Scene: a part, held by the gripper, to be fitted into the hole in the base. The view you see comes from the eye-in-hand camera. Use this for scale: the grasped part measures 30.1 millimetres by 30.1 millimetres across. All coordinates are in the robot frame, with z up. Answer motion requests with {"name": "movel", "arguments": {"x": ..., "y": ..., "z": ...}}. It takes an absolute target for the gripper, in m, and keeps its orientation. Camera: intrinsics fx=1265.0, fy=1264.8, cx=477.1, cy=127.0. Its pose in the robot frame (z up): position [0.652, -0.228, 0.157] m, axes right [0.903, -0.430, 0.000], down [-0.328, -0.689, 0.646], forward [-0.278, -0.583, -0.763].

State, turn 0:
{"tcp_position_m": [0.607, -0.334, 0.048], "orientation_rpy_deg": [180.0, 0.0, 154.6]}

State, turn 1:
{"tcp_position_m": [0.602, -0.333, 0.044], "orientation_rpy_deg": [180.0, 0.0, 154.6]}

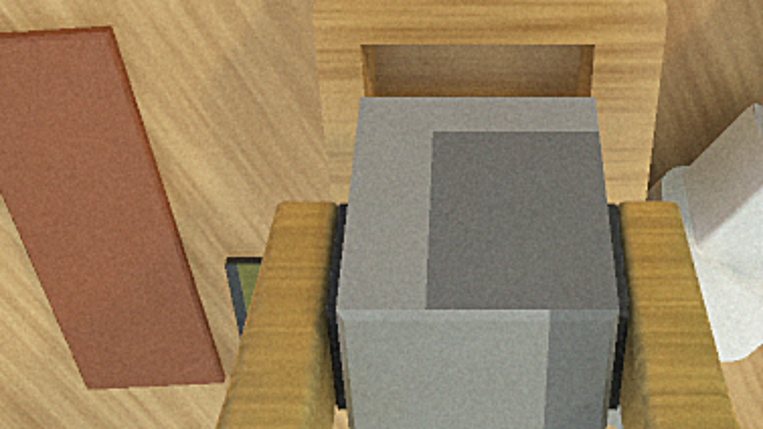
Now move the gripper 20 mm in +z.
{"name": "movel", "arguments": {"x": 0.602, "y": -0.333, "z": 0.064}}

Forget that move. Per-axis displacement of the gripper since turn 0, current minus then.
[-0.005, 0.001, -0.004]

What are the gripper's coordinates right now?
[0.602, -0.333, 0.044]
